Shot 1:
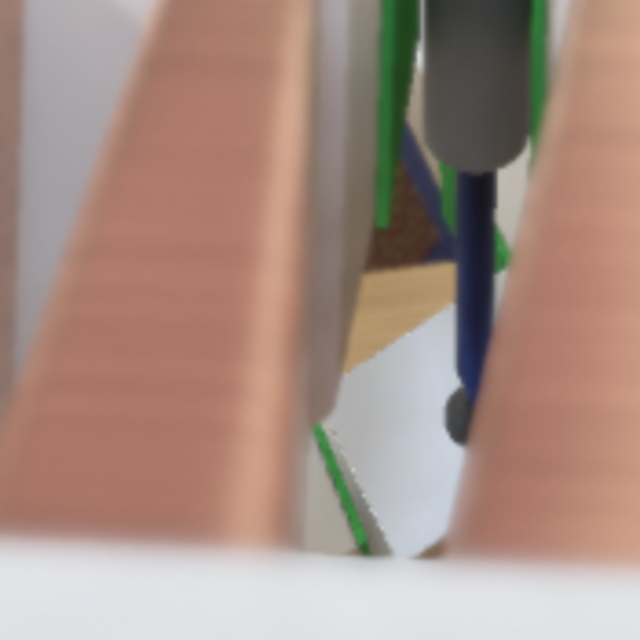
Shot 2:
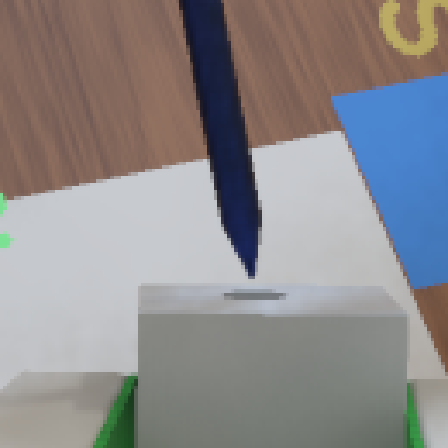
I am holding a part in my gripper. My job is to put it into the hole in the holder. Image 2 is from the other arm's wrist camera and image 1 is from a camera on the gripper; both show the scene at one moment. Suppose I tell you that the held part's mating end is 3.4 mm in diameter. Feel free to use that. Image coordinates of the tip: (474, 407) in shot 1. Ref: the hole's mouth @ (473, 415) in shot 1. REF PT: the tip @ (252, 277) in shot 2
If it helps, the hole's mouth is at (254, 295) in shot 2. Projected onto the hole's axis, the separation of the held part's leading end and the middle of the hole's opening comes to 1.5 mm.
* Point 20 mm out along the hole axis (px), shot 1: (471, 335)
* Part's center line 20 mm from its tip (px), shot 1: (475, 239)
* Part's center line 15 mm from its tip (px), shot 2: (220, 105)
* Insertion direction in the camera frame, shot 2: [-0.01, 1.00, -0.04]
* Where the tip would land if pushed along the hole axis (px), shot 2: (252, 295)
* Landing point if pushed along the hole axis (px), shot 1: (474, 413)

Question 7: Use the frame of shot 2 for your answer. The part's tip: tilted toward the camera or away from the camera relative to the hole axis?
Away

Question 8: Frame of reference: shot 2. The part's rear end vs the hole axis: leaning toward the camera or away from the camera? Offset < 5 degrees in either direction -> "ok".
Toward

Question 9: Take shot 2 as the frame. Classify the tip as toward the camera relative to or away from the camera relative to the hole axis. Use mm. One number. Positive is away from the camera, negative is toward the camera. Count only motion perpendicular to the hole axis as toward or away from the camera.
-0.1

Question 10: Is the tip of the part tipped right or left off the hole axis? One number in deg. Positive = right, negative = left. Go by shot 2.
10

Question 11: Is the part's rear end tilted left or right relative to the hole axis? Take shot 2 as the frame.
Left

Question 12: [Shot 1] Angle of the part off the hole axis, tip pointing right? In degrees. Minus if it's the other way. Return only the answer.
-1
